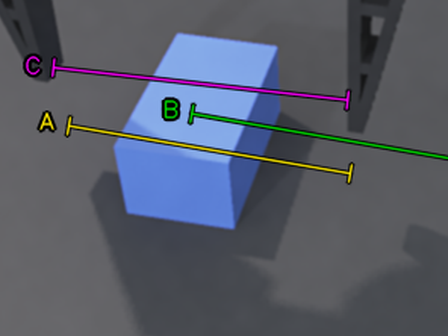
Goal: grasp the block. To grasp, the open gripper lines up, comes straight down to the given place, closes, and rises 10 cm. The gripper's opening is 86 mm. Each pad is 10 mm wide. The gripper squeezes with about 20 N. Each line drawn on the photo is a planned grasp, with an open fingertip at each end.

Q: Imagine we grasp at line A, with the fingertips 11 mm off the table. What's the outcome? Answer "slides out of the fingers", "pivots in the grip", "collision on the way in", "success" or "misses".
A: success
